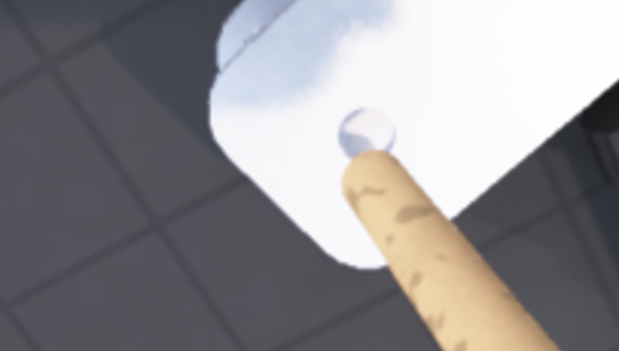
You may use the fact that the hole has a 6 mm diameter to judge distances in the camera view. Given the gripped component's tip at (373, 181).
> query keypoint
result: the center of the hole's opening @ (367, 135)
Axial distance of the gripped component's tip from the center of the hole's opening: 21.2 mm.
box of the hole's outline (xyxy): [337, 106, 396, 163]
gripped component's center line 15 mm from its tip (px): (427, 254)
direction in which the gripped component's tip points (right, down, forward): [-0.25, -0.46, 0.85]
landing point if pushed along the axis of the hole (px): (355, 106)
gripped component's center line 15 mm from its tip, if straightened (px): (390, 255)
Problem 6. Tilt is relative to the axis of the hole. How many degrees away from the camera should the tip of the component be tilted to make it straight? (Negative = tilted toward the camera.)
2.8°
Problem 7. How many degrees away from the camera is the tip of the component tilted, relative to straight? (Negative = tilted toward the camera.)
-2.8°
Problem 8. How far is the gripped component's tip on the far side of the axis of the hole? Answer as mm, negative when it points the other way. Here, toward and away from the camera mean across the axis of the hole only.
-3.3
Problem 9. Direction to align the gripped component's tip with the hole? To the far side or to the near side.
far side
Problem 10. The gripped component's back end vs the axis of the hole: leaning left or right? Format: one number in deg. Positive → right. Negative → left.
10.0
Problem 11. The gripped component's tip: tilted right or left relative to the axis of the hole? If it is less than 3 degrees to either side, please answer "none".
left
